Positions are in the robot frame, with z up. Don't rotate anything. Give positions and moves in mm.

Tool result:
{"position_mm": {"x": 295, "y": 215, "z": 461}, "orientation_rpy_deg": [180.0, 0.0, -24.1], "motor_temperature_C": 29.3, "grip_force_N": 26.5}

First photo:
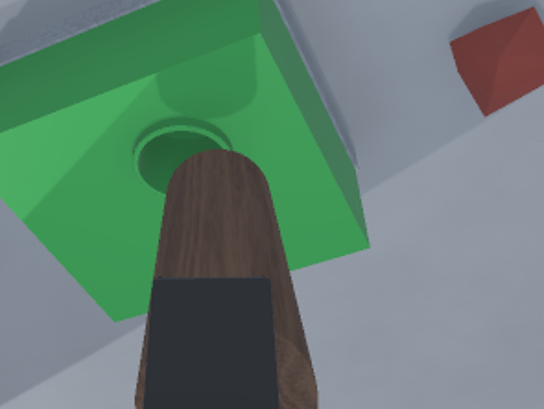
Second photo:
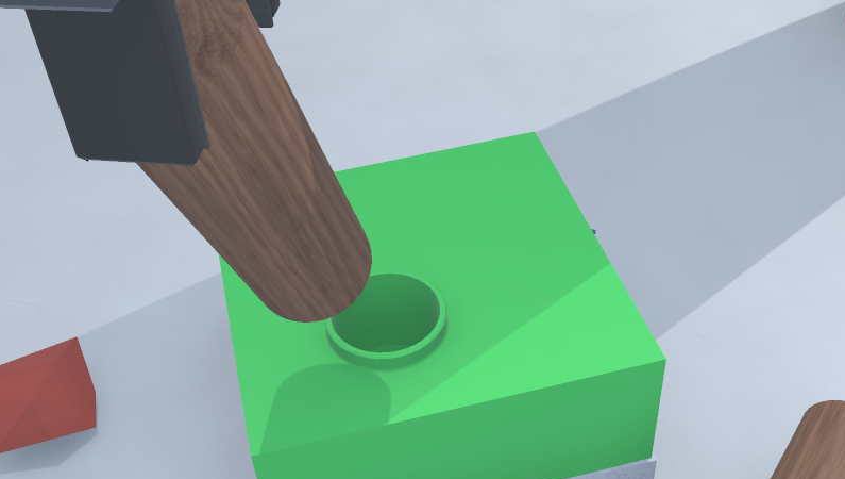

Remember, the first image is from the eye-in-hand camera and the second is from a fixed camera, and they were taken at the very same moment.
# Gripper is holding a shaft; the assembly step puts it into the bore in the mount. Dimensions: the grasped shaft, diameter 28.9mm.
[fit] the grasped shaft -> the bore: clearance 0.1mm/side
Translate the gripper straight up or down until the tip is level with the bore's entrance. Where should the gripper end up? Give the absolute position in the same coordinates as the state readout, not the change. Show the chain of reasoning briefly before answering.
Now at {"x": 295, "y": 215, "z": 461}
Move by {"x": 0, "y": 0, "z": -33}
x: 295 + 0 = 295
y: 215 + 0 = 215
z: 461 - 33 = 428
Final answer: {"x": 295, "y": 215, "z": 428}
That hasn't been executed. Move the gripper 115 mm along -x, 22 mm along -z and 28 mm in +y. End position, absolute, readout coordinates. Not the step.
{"x": 180, "y": 243, "z": 439}
